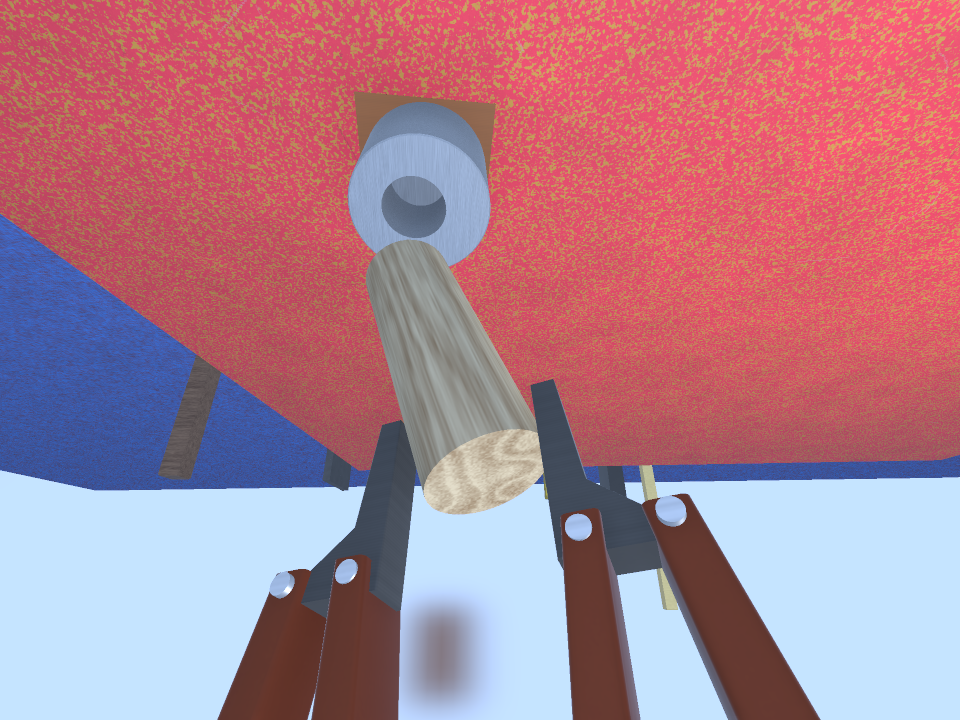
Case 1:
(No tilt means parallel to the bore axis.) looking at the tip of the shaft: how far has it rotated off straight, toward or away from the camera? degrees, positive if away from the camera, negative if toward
+6°
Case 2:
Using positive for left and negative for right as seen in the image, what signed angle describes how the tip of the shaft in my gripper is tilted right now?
16°
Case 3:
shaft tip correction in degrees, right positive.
16
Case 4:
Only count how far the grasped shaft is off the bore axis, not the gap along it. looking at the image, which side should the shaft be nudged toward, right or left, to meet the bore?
left
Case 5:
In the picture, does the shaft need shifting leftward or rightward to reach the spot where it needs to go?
It needs shifting leftward.
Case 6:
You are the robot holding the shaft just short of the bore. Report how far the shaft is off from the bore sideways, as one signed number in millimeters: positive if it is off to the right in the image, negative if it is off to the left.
+2.0 mm
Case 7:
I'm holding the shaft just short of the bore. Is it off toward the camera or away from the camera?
It's off toward the camera.
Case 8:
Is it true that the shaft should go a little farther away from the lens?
Yes
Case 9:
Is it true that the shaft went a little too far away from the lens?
No
